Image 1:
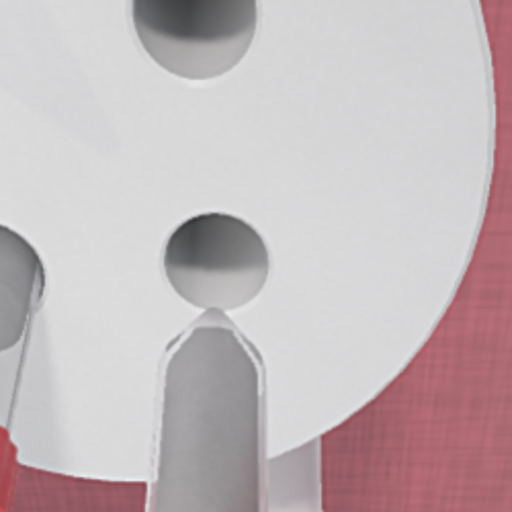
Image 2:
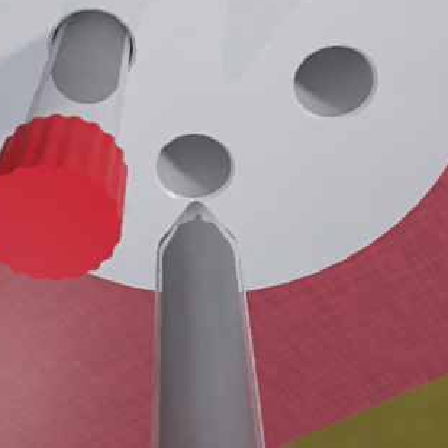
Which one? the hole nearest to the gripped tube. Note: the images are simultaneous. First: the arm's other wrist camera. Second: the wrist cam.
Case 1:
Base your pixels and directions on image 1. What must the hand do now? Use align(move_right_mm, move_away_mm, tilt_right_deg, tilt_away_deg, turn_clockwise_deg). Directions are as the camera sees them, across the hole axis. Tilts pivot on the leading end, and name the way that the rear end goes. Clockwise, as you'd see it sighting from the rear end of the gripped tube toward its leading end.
align(0.1, 0.2, 0, 0, 0)
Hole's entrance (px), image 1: (216, 266)
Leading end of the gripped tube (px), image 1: (214, 318)
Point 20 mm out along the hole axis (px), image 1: (213, 365)
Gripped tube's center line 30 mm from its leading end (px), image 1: (208, 491)
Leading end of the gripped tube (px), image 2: (196, 208)
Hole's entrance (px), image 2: (193, 168)
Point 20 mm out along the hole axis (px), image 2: (197, 246)
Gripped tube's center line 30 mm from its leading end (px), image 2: (203, 363)
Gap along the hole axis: 11.4 mm
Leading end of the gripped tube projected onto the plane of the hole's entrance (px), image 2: (194, 167)
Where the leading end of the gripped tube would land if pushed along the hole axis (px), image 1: (215, 265)
